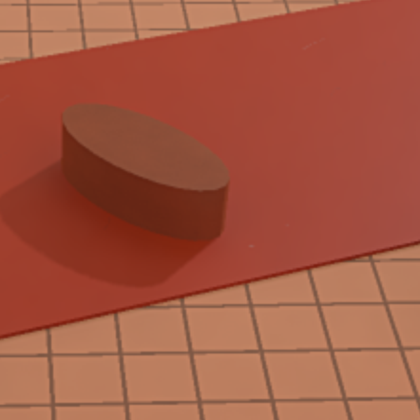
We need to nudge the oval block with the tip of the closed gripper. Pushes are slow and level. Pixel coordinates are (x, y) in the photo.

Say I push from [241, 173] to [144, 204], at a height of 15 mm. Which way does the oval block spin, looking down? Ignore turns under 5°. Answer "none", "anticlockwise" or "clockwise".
clockwise
